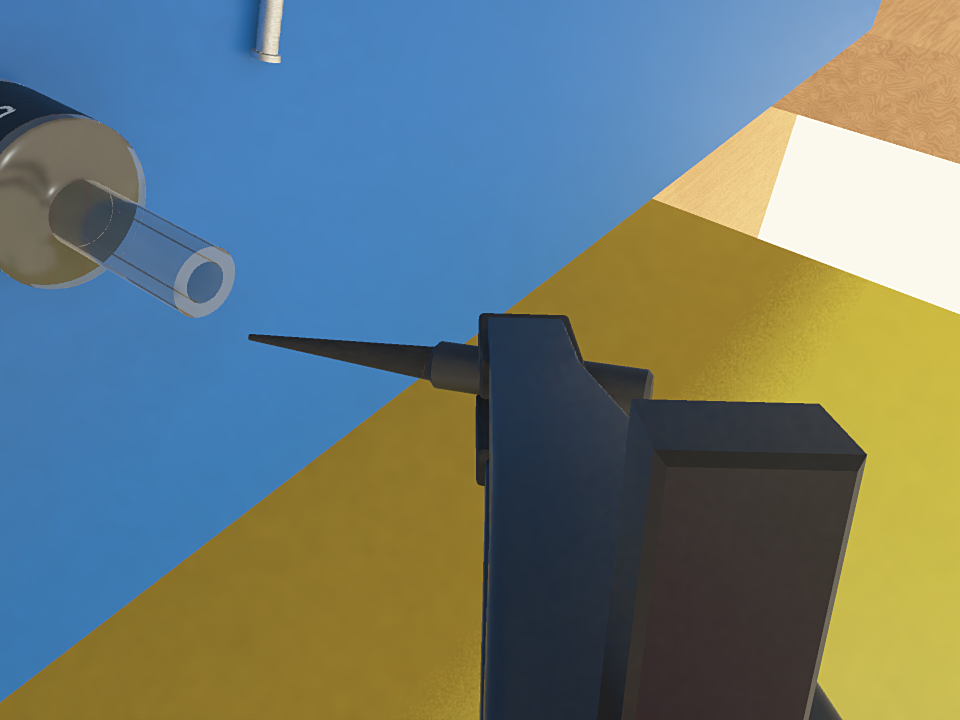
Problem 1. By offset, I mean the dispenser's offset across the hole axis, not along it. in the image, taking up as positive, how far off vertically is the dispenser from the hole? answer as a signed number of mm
-5 mm
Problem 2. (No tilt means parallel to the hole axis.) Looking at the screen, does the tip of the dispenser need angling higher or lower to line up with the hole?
Higher
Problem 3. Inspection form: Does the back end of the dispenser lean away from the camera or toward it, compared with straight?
The back end leans 6° away from the camera.
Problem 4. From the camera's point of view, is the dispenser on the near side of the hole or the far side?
The far side.
